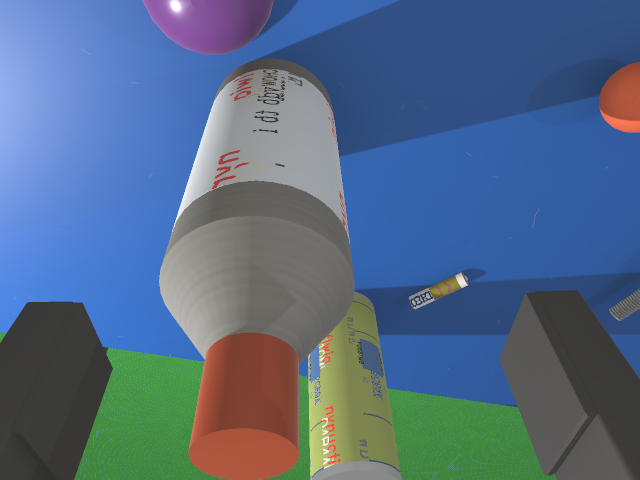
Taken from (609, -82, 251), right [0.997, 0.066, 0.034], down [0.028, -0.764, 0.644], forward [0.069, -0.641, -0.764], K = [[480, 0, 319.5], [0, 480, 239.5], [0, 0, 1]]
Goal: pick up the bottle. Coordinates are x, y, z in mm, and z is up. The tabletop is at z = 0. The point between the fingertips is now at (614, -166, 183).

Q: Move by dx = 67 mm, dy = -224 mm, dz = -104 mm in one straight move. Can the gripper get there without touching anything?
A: No

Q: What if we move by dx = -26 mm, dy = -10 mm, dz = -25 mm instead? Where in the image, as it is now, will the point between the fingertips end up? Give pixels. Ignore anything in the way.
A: (209, 282)
